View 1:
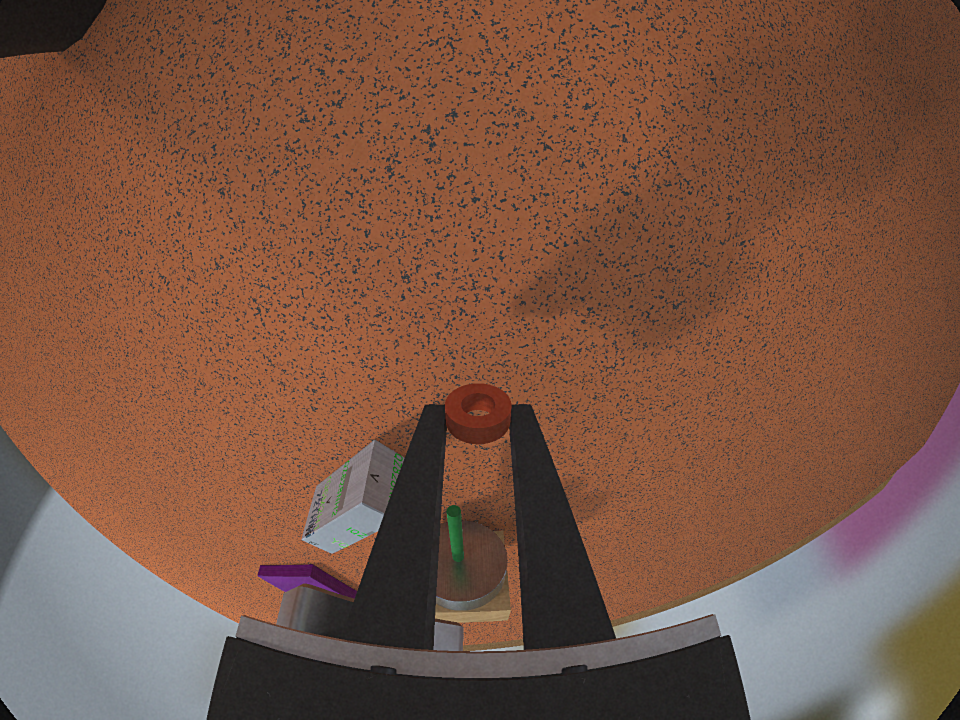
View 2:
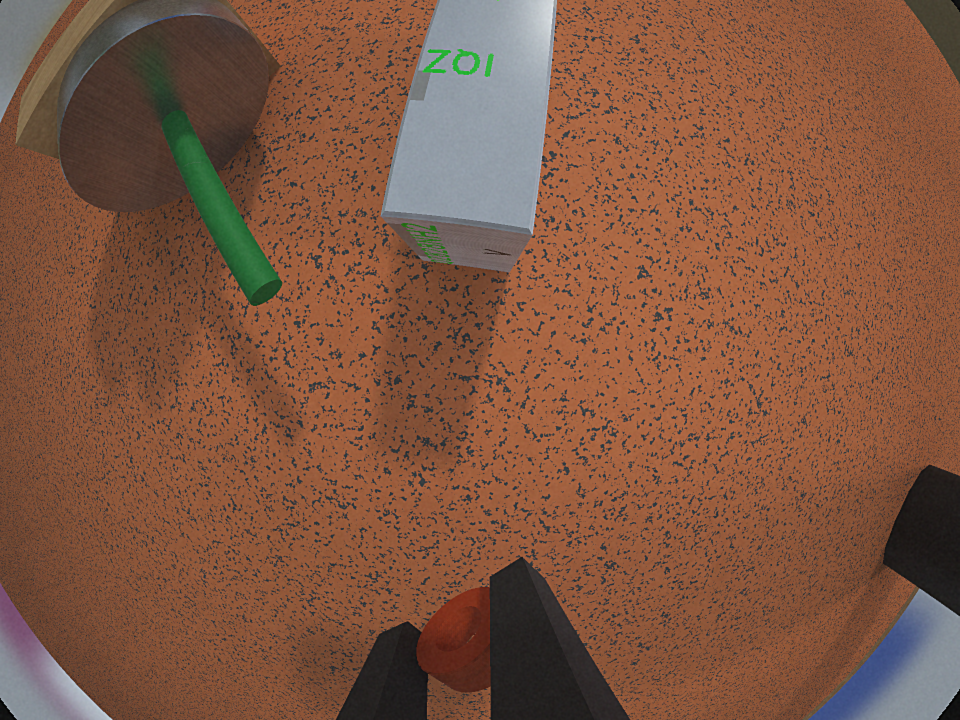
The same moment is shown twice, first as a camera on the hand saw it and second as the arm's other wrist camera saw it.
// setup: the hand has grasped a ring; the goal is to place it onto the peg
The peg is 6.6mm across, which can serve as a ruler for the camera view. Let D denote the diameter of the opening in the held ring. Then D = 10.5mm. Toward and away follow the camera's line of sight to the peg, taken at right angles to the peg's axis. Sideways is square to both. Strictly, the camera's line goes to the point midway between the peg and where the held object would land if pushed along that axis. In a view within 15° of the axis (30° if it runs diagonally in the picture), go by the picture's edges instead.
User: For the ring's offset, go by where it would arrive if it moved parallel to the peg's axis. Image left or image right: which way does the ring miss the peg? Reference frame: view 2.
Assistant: Image left
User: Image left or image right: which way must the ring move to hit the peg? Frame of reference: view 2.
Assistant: Image right
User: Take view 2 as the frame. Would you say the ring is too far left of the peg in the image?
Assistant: Yes
